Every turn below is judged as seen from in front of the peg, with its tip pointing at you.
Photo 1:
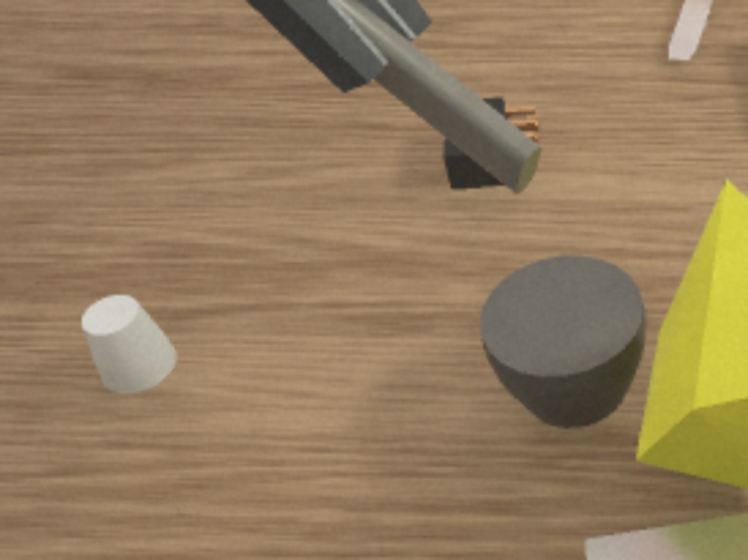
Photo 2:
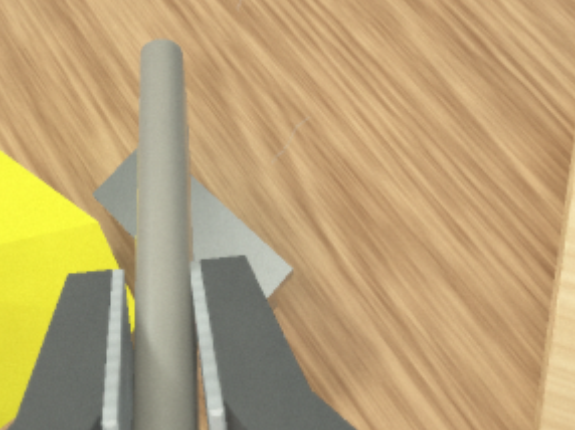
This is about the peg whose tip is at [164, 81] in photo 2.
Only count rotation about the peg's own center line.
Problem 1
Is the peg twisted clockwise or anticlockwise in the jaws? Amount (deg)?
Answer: 0.0°
